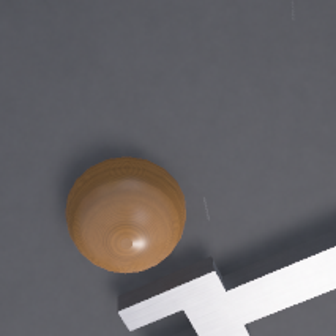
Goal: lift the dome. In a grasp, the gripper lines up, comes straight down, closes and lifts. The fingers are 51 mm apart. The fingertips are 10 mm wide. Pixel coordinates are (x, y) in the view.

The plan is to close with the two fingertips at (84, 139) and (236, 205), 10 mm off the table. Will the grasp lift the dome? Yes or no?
No
